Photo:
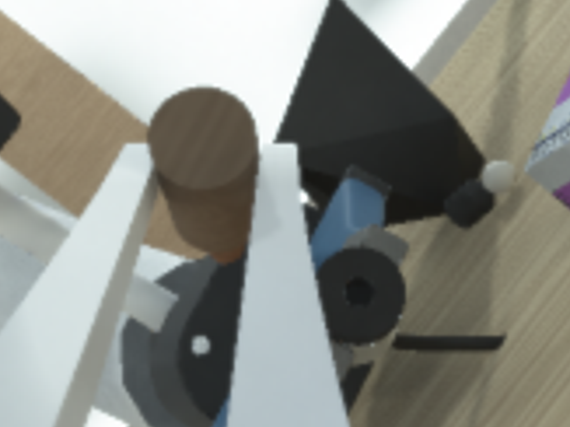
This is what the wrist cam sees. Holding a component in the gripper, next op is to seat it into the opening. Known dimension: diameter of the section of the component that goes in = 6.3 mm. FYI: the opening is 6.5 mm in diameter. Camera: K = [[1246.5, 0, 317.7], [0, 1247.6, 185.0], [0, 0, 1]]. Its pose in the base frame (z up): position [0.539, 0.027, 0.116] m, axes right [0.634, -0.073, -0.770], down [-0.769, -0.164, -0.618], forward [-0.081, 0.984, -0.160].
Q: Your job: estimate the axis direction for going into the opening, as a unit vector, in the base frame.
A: [-0.33, 0.88, -0.35]
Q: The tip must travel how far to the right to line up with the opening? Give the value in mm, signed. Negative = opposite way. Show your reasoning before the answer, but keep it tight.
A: Tip at (225, 246), opening at (359, 291)
Gap along the axis ≈ 61.0 mm
Pushed straight in, it lands at (243, 325)
Its miss has a component of 115.9 px to the left
Scale that way ≈ 4.64 px/mm
Offset = 115.9 / 4.64 = 25.0 mm
Answer: 25.0
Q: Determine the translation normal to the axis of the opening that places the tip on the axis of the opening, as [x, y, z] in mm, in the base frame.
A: [21.0, 2.0, -15.3]
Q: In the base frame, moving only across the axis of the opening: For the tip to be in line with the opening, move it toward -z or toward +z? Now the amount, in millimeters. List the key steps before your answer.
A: Move to the right ≈ 25.0 mm, along [0.63, -0.06, -0.77]
Move toward the bottom of the picture ≈ -7.5 mm, along [-0.70, -0.48, -0.53]
z: 25.0 × -0.77 + -7.5 × -0.53 = -15.3 mm
Answer: -z, 15.3 mm
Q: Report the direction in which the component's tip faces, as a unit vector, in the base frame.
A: [-0.33, 0.88, -0.35]
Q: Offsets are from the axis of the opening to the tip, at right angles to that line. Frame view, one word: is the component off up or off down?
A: down
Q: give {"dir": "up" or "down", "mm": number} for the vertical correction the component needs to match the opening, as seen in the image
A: {"dir": "up", "mm": 7.5}
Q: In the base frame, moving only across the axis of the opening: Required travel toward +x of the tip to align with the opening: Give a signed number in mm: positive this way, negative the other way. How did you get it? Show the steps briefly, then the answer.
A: Move to the right ≈ 25.0 mm, along [0.63, -0.06, -0.77]
Move toward the bottom of the picture ≈ -7.5 mm, along [-0.70, -0.48, -0.53]
x: 25.0 × 0.63 + -7.5 × -0.7 = 21.0 mm
Answer: 21.0
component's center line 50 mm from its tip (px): (202, 138)
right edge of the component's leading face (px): (244, 246)
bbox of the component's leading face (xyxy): [207, 228, 244, 263]
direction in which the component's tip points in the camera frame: [-0.01, 0.33, 0.95]
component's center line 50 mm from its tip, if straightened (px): (202, 138)
